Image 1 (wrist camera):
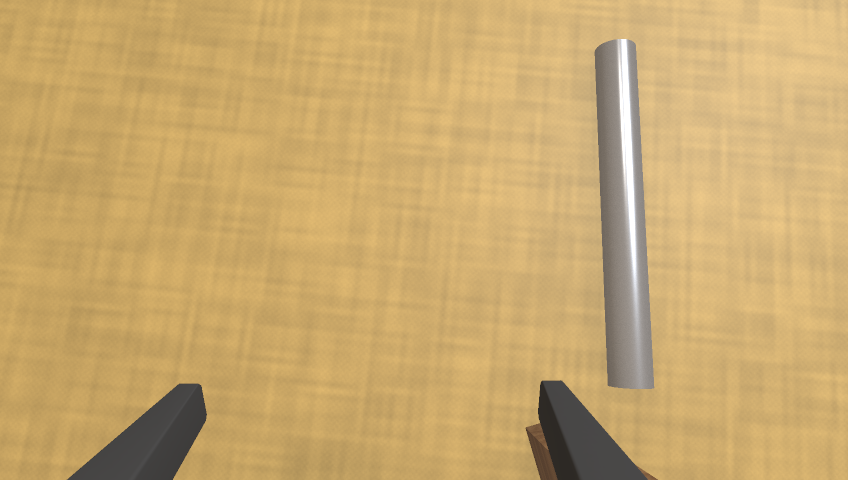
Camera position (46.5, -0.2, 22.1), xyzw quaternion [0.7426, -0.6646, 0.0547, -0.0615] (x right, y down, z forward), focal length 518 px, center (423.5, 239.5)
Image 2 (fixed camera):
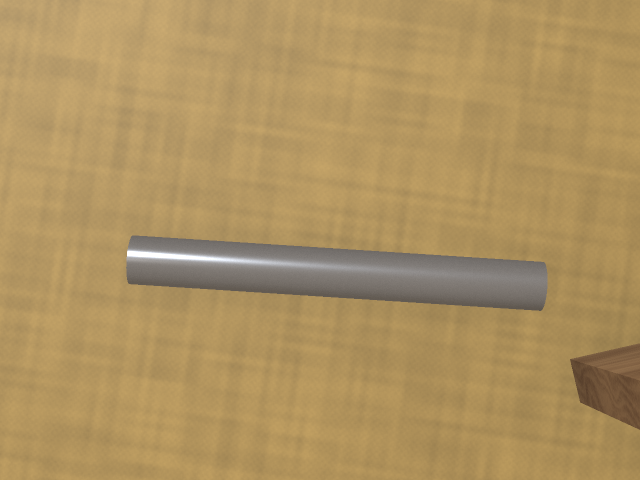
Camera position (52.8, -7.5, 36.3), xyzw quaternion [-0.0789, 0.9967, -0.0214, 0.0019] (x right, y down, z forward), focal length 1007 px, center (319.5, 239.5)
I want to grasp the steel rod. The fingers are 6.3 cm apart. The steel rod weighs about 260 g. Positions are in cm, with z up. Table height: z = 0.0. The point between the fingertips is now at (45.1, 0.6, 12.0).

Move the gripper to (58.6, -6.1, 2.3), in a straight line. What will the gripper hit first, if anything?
Nothing
